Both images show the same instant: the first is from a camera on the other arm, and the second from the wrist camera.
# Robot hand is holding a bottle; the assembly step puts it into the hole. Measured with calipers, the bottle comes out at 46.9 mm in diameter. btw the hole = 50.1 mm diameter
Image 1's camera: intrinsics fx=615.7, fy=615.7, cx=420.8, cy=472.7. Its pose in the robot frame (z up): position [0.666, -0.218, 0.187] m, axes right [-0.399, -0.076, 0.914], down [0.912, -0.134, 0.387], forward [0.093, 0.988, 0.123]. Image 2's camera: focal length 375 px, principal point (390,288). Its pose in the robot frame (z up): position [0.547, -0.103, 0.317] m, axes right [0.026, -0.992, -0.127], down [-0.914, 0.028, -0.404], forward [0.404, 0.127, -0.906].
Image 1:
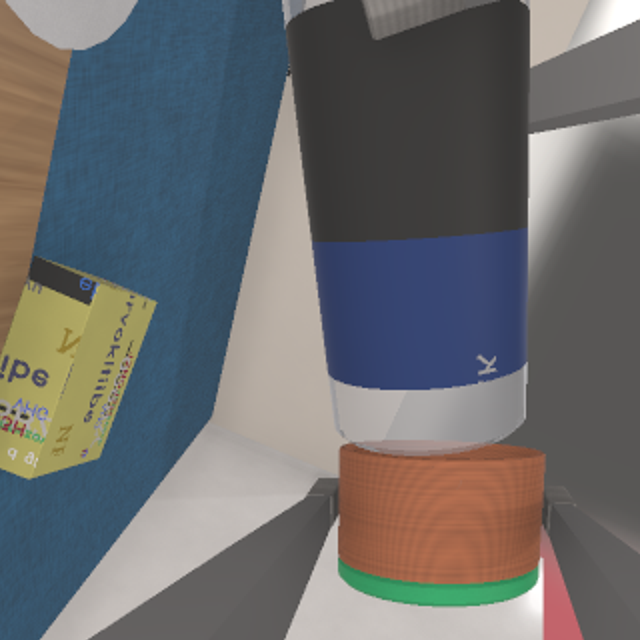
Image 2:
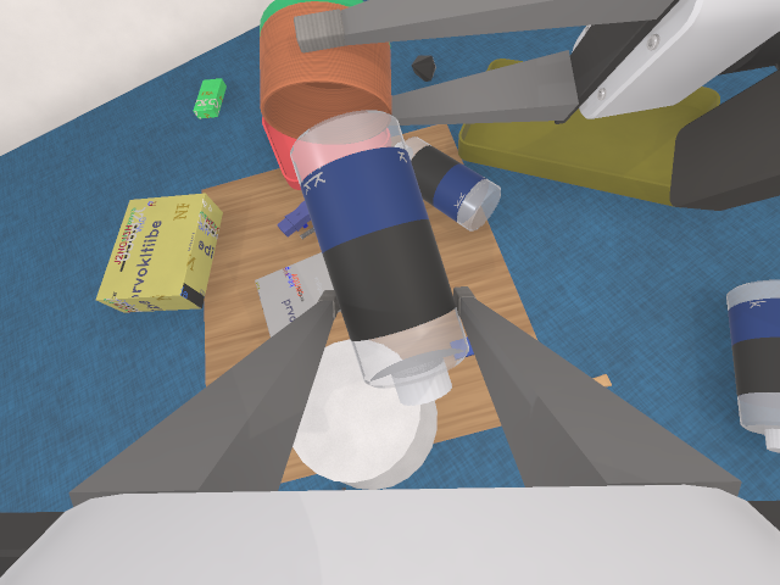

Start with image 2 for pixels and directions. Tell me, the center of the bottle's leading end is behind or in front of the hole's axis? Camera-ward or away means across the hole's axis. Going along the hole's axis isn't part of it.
Behind
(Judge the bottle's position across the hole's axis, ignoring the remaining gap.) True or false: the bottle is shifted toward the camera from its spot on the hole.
False
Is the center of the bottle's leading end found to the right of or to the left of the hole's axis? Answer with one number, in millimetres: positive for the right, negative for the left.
+6
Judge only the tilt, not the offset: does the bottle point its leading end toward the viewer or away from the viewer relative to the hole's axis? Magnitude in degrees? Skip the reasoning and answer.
Toward, 2.1°
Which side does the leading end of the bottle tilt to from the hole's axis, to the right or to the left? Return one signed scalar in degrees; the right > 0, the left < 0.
-16.9
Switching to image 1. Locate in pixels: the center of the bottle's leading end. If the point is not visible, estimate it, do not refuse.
(430,422)
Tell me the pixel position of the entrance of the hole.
(442,448)
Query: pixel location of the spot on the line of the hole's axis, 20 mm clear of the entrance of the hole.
(444,370)
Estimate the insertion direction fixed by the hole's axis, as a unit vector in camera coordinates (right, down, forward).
[-0.03, 0.99, 0.13]
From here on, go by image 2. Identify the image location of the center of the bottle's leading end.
(343,137)
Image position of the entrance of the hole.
(328,118)
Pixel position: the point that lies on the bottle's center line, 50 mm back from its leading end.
(380,251)
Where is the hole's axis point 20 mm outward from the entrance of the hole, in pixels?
(328,166)
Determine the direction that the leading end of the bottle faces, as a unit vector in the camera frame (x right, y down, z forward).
[-0.31, -0.95, -0.04]
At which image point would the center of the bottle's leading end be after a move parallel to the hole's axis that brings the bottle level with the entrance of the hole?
(343,121)
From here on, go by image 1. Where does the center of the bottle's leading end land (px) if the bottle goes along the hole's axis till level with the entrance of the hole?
(429,450)
